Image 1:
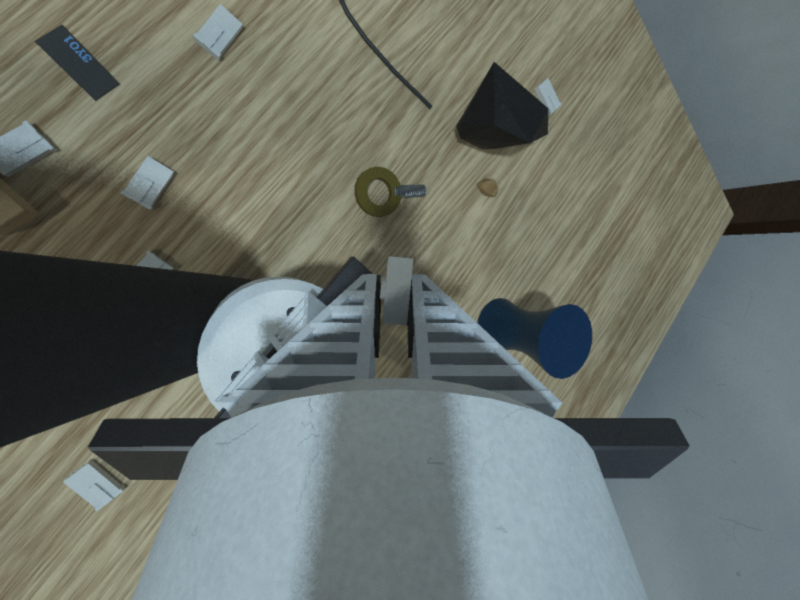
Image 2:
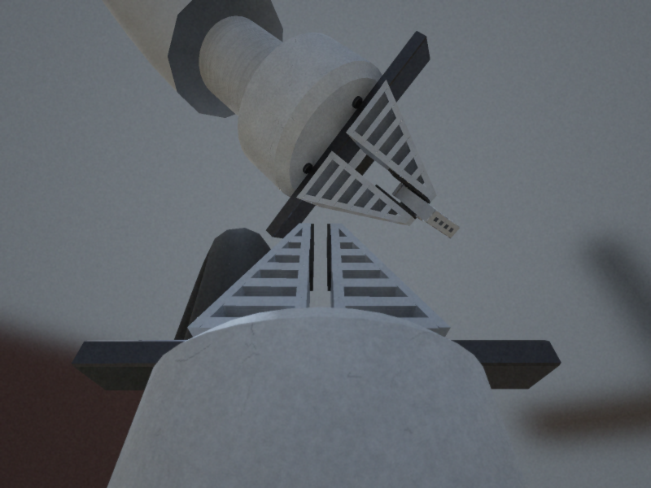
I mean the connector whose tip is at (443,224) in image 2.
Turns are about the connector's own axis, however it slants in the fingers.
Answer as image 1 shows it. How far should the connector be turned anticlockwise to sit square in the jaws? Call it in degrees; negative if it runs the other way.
5
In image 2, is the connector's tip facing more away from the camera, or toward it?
Toward
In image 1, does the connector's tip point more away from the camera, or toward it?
Away
